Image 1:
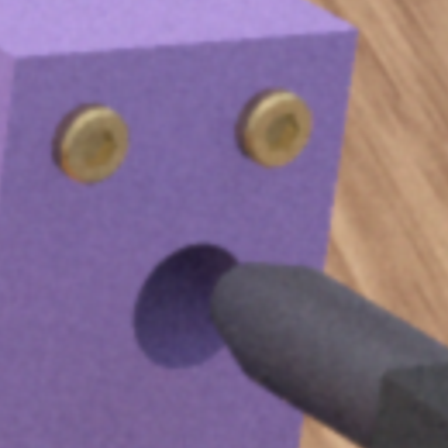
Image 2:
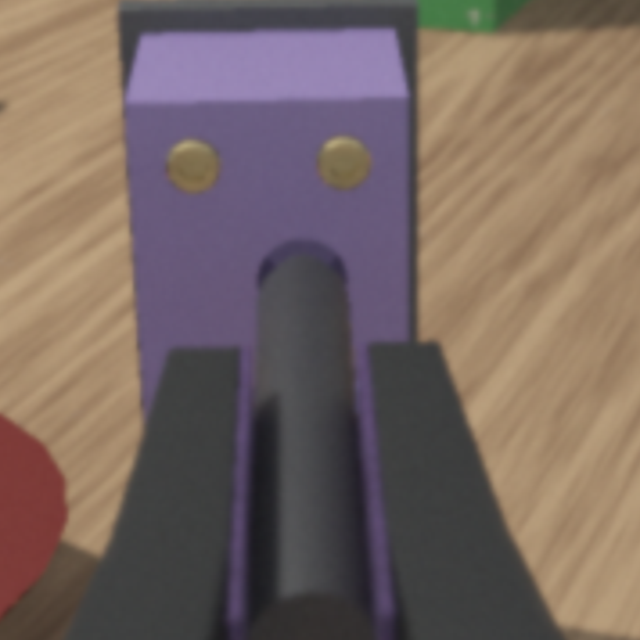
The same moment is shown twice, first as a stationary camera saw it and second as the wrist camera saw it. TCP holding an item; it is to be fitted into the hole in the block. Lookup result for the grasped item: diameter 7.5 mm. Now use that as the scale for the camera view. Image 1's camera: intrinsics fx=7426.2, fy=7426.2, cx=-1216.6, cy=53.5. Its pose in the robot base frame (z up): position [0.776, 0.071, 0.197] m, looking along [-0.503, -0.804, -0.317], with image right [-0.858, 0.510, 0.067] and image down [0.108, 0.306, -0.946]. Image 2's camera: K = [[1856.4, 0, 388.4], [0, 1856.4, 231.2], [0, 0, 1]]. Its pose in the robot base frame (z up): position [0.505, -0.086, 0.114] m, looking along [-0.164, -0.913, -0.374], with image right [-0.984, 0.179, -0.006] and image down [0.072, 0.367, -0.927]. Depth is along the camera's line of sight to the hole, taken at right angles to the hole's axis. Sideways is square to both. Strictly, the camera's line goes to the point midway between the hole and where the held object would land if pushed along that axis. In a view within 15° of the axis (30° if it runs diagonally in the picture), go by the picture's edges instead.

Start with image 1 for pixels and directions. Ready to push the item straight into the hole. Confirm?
Not yet. Shift the item 2.0 mm down in the image and 1.1 mm away from the camera. Then slide it straight in.
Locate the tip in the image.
[244, 300]
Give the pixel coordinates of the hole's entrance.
[190, 306]
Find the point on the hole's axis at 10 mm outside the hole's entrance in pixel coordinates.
[287, 366]
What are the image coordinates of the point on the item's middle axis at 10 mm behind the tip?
[343, 360]
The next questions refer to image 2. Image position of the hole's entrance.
[302, 281]
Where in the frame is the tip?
[303, 280]
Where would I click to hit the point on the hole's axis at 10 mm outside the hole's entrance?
[303, 329]
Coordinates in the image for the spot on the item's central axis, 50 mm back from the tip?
[311, 616]
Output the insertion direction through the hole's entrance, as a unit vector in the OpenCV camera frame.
[-0.05, -0.37, 0.93]
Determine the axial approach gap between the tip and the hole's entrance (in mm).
5.1 mm
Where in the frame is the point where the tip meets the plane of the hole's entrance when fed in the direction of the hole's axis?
[302, 257]
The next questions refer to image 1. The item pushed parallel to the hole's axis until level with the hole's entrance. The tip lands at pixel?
[195, 270]
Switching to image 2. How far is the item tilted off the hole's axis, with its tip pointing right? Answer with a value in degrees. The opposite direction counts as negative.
0
